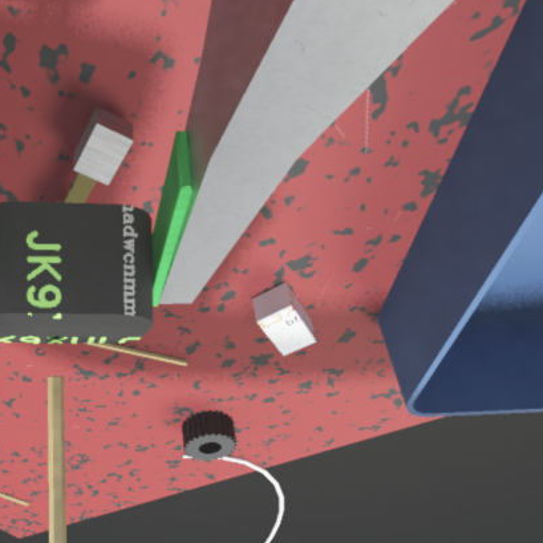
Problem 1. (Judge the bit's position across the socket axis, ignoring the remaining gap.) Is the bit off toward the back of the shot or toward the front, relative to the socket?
Toward the front
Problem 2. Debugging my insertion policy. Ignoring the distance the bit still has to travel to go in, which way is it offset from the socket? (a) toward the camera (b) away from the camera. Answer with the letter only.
a
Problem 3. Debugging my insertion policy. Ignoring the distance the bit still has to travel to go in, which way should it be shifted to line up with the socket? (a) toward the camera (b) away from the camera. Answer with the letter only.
b
